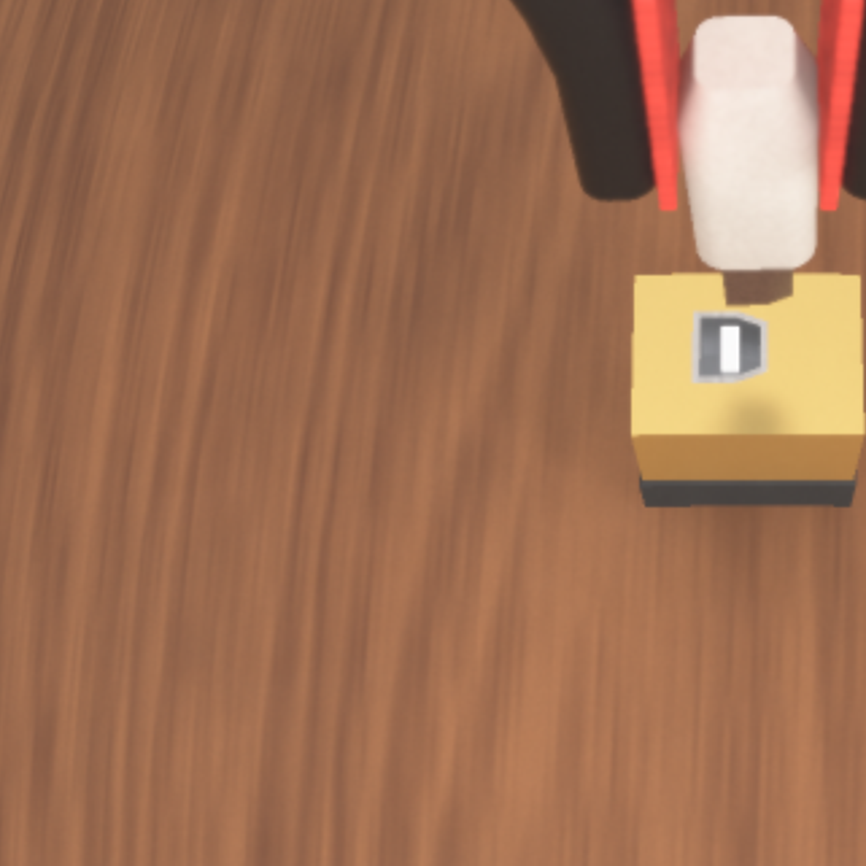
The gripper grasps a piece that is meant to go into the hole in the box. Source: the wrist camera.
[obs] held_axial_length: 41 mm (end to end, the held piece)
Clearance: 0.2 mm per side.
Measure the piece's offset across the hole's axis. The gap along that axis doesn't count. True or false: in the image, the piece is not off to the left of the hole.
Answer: True
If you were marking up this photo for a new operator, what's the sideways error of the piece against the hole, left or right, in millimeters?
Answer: Right, 3.5 mm
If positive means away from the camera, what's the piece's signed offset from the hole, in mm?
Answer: -1.7 mm
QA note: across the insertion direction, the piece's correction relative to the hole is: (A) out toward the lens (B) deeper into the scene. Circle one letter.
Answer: B
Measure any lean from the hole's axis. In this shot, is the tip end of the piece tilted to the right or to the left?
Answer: It's tilted to the right.
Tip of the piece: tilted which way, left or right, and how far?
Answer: 2° to the right
